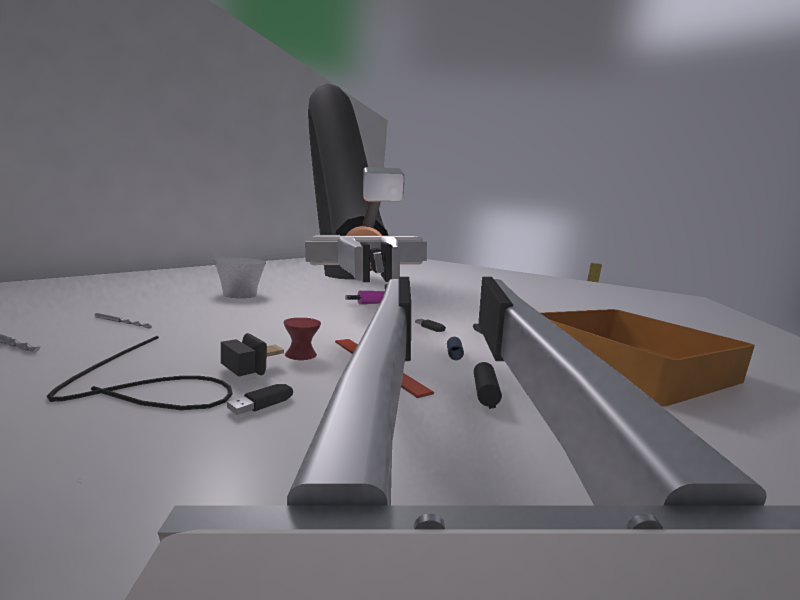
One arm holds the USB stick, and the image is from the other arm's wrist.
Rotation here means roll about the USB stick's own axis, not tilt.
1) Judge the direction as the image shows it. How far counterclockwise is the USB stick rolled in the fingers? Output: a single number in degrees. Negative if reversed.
10.0
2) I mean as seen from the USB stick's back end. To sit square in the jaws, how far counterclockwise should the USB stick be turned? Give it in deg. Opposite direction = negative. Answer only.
10.0
